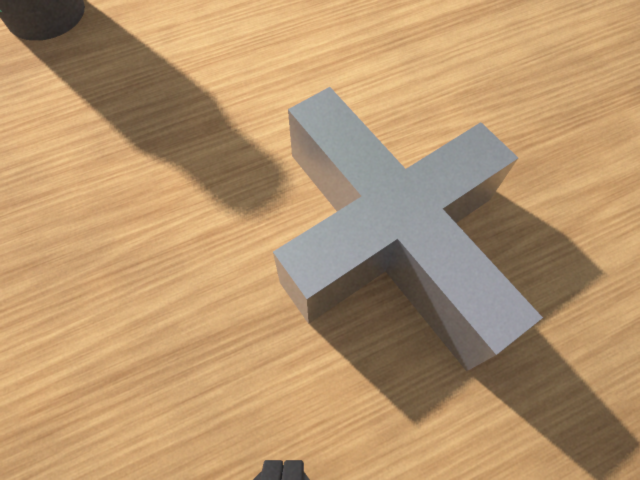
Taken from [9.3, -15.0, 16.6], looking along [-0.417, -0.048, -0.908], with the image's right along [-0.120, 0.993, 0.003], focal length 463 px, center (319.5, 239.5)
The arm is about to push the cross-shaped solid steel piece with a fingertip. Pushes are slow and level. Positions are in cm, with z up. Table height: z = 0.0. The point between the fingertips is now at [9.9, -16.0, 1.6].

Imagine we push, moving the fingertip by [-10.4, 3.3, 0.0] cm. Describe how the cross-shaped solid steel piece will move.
It slides along with almost no turn.
